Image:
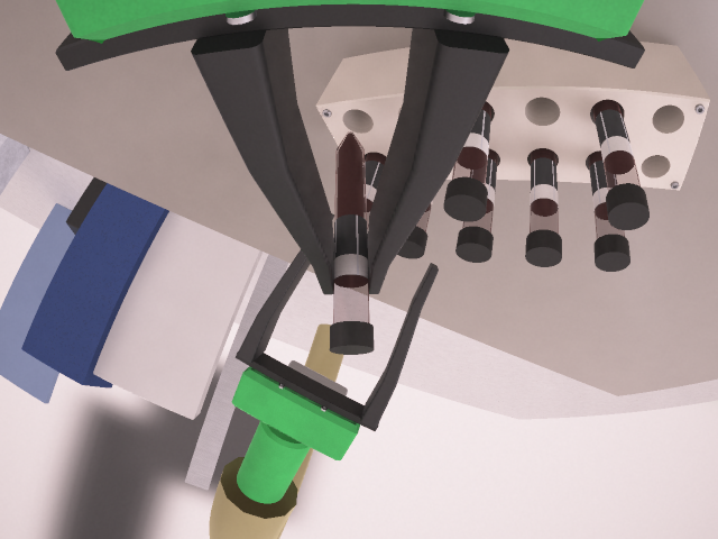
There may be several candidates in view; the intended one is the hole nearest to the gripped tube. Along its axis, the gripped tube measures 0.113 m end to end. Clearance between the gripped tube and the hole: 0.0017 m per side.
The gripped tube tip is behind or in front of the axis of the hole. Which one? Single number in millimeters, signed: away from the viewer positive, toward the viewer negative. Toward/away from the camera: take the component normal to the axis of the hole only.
-3.6
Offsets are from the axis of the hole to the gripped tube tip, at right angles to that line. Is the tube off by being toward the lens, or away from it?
Toward the lens, 3.6 mm.
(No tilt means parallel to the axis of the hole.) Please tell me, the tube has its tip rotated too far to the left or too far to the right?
Too far to the left.
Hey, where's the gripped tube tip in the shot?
x=350, y=134
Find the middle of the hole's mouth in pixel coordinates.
x=357, y=121
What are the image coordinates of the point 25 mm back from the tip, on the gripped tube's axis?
x=350, y=169
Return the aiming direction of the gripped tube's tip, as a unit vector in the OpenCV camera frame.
[-0.02, -0.91, 0.42]
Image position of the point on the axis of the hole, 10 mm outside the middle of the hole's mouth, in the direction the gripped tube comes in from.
x=352, y=133
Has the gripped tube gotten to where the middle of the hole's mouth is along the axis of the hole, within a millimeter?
no
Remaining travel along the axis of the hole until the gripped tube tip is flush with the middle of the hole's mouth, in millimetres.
14.8 mm
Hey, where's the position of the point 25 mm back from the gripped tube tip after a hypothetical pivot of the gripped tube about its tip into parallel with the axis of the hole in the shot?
x=335, y=167
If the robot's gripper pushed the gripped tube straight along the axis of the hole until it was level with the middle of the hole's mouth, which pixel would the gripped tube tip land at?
x=357, y=116
